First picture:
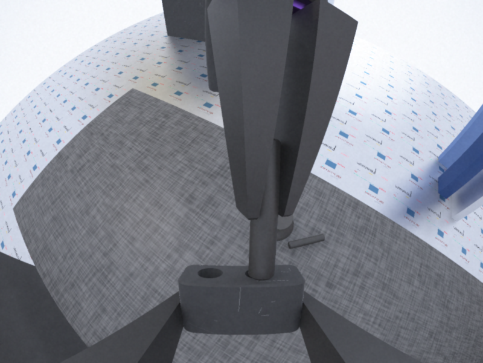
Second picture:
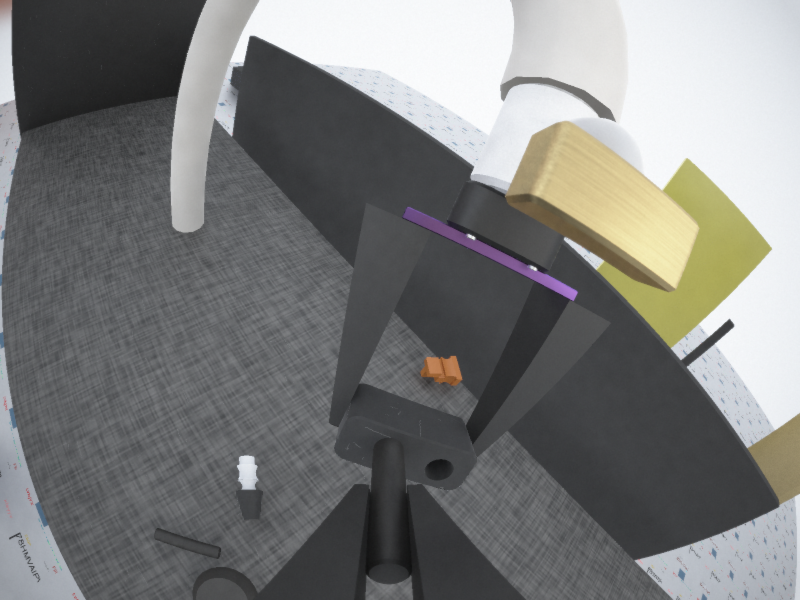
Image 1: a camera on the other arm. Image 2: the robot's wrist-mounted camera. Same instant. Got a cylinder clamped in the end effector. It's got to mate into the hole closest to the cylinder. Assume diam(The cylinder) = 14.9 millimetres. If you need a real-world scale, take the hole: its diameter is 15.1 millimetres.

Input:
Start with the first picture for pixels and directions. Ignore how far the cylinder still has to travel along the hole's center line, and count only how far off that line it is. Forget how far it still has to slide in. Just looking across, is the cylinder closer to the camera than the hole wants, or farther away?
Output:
closer
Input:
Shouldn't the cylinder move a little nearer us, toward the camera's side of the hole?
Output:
No
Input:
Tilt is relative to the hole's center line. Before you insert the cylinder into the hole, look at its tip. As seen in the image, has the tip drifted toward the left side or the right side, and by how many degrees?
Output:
The left side, 2 degrees
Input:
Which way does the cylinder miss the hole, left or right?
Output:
right
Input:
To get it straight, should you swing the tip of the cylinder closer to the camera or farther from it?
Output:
closer
